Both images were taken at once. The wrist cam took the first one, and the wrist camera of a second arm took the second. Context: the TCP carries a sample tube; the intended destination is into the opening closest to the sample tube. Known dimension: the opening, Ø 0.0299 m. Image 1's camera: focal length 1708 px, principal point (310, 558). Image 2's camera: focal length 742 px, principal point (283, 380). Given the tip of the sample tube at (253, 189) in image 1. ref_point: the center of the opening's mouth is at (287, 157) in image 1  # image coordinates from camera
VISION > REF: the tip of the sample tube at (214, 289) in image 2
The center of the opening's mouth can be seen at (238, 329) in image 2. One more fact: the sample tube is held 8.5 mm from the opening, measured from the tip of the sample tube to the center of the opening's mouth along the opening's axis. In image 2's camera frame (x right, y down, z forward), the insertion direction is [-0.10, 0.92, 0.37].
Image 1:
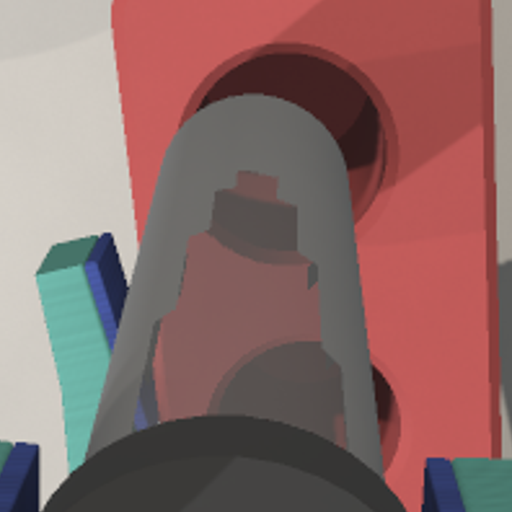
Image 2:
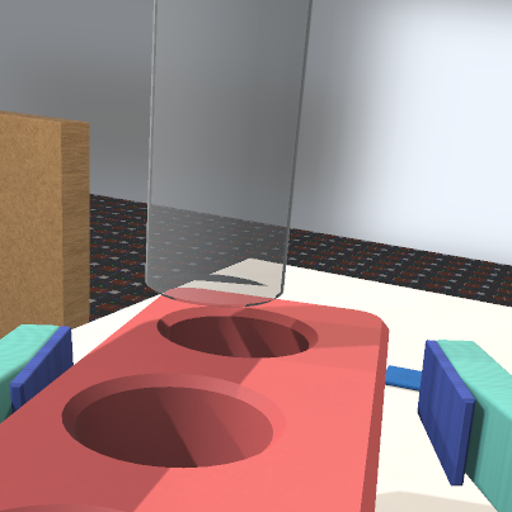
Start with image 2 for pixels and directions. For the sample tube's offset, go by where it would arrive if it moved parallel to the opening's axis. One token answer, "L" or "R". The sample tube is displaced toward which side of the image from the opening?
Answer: L
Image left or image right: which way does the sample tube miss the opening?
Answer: Image left
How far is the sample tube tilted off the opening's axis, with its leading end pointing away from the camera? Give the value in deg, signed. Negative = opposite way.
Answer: 0
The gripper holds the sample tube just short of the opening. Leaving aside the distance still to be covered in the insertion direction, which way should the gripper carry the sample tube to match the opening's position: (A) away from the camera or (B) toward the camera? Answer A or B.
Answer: A
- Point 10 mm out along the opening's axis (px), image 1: (287, 174)
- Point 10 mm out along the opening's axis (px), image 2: (242, 282)
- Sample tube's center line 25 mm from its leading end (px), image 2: (223, 161)
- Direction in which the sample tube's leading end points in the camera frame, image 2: [-0.10, 0.92, 0.37]
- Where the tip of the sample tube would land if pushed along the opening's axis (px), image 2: (212, 329)
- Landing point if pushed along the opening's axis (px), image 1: (254, 174)
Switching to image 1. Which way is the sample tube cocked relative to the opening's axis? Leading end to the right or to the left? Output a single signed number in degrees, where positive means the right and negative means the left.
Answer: 0
